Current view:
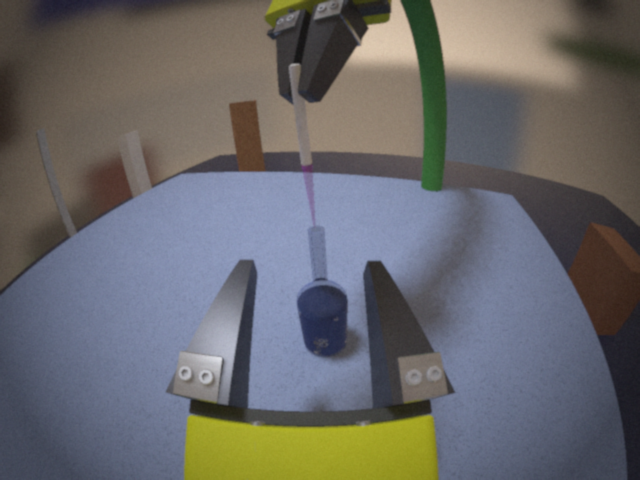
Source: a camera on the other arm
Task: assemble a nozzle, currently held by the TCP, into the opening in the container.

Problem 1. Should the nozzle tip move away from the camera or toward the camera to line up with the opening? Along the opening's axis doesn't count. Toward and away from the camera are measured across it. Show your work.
Bottom at (314, 227), opening at (316, 229)
Gap along the axis ≈ 0.2 mm
Pushed straight in, it lands at (314, 228)
Its miss has a component of 1.5 px away from the camera
Scale that way ≈ 0.74 px/mm
Offset = 1.5 / 0.74 = 2.0 mm
Final answer: Toward
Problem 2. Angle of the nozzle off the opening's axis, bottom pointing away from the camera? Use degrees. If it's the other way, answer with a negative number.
-1
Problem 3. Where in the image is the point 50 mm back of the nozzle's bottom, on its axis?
(305, 152)
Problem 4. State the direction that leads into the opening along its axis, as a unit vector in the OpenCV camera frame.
[0.06, 0.85, 0.52]
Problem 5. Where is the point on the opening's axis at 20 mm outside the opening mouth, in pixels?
(313, 201)
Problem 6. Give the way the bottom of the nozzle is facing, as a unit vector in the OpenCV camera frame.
[0.10, 0.85, 0.51]
